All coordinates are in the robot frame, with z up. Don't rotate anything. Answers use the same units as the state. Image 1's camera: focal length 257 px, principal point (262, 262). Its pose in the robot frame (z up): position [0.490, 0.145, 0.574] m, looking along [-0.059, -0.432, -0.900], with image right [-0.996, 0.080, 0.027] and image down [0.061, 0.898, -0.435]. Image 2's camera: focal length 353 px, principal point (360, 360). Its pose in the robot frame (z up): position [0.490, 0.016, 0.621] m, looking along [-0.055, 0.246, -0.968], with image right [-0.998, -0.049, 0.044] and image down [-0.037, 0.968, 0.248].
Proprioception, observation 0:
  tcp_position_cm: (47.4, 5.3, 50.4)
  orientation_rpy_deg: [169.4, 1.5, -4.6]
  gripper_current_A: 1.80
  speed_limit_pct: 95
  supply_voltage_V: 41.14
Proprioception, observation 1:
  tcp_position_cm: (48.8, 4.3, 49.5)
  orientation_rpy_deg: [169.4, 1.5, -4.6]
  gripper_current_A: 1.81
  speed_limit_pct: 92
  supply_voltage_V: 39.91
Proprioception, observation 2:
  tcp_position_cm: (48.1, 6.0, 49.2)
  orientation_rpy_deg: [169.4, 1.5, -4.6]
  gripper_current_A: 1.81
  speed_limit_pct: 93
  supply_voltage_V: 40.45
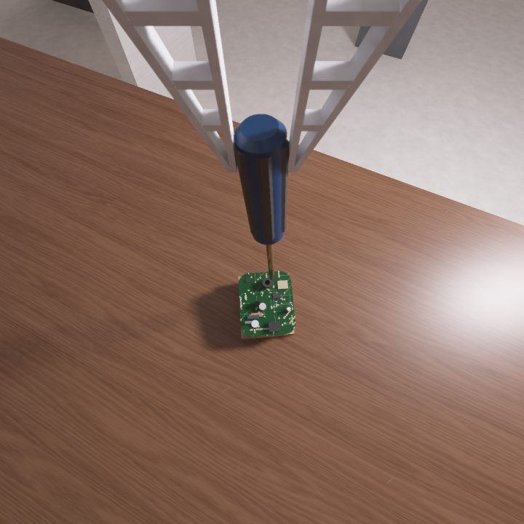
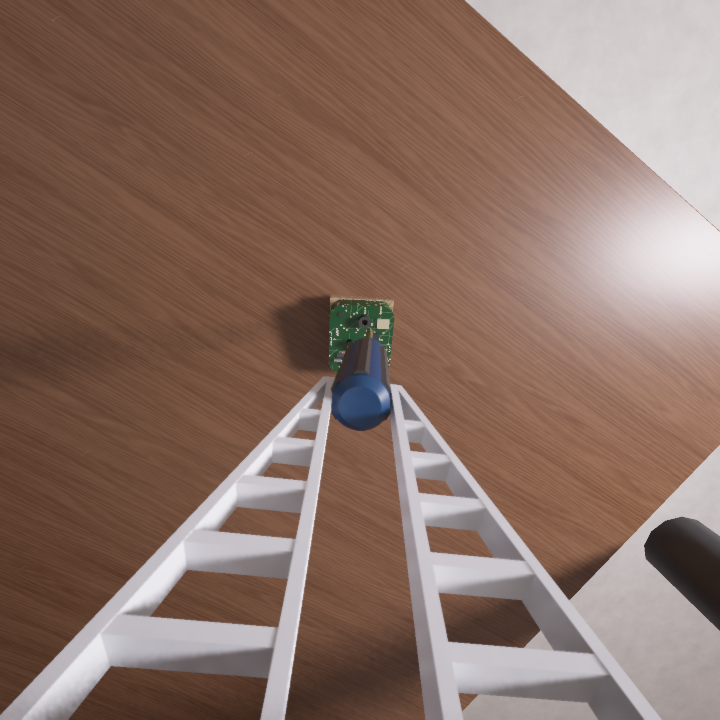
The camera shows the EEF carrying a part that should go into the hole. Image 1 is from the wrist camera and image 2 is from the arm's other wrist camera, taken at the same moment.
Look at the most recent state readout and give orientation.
[169.4, 1.5, -4.6]
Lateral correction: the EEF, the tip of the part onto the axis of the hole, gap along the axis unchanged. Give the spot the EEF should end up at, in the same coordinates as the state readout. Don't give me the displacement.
(48.4, 6.0, 49.2)
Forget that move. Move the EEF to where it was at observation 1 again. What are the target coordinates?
(48.8, 4.3, 49.5)
